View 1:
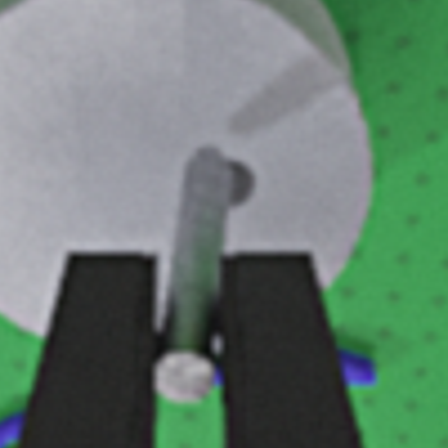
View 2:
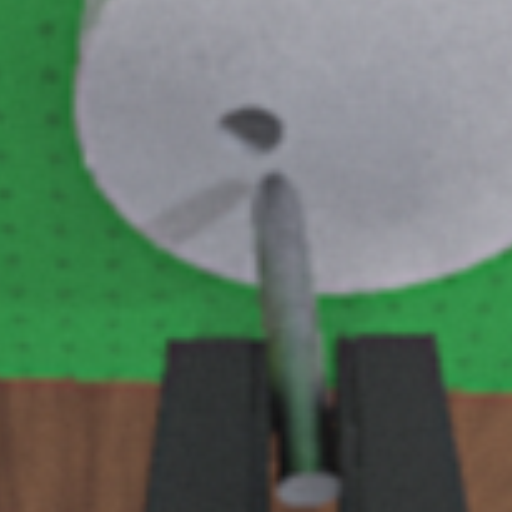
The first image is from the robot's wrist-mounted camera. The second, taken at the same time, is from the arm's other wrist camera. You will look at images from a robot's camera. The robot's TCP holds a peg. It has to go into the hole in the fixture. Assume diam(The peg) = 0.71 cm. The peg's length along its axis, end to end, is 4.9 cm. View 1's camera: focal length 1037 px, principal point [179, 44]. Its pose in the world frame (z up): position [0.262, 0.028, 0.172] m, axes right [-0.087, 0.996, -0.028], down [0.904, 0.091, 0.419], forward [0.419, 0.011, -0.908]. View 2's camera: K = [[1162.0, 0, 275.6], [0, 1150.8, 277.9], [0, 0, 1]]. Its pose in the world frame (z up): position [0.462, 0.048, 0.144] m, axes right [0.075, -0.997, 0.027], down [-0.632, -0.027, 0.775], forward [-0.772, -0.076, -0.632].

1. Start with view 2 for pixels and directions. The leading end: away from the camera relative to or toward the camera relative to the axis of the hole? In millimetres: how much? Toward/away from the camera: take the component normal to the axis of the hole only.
away, 6.8 mm
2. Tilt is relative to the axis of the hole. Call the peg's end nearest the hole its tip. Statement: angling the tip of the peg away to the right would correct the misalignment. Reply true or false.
true
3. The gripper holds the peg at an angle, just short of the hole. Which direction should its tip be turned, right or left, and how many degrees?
Right, 3 degrees
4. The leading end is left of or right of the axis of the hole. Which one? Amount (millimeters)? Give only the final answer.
right, 3.1 mm
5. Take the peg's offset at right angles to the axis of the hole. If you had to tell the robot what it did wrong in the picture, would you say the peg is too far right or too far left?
I'd say it's too far right.
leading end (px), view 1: [208, 157]
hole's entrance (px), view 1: [227, 184]
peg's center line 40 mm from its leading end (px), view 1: [189, 328]
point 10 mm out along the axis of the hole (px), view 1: [228, 219]
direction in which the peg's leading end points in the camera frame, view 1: [0.08, -0.42, 0.90]
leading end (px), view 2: [273, 183]
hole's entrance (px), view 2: [250, 132]
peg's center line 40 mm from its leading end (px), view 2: [301, 425]
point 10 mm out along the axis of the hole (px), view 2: [251, 185]
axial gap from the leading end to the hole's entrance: 3.2 mm
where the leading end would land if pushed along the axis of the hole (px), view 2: [273, 167]
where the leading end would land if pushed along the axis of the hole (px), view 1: [208, 147]
